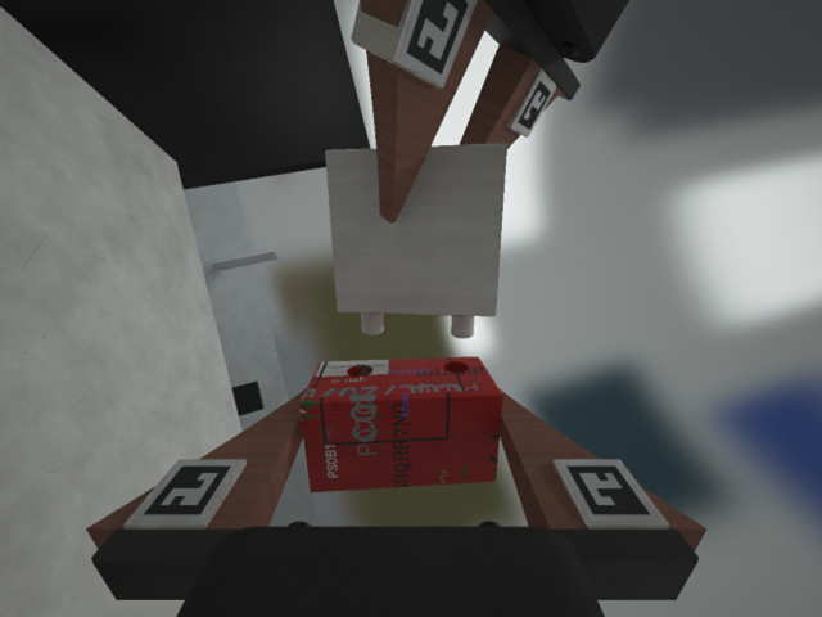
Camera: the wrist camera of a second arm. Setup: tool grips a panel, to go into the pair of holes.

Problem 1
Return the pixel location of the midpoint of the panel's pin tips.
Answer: [416, 333]
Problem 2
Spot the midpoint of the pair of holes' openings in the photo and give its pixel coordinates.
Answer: [408, 368]
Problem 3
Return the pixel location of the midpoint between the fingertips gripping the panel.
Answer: [414, 219]
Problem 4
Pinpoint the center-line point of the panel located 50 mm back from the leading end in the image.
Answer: [416, 193]
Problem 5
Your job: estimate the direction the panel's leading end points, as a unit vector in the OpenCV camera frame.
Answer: [0.01, 0.96, 0.27]
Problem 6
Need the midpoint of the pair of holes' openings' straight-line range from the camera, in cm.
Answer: 11.1 cm
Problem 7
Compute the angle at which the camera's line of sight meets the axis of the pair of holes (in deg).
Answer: 62 degrees
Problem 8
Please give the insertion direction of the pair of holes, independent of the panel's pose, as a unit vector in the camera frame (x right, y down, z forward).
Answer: [0.01, 0.96, 0.28]
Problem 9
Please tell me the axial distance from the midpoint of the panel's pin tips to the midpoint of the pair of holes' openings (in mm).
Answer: 9.2 mm
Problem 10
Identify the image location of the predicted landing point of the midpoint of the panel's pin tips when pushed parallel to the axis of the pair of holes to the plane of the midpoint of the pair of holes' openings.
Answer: [416, 356]
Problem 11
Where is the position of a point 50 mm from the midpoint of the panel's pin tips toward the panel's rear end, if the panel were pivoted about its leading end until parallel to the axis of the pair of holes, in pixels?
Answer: [416, 192]
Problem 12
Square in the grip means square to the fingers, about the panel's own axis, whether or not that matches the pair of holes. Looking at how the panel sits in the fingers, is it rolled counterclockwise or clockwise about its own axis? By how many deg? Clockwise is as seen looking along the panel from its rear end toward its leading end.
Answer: counterclockwise, 31 degrees
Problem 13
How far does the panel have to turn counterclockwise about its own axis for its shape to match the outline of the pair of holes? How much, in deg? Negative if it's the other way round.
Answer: 11
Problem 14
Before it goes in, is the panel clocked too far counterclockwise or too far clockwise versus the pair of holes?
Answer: clockwise
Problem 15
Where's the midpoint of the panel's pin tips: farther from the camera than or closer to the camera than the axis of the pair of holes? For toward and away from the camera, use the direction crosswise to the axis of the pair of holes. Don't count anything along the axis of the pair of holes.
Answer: farther
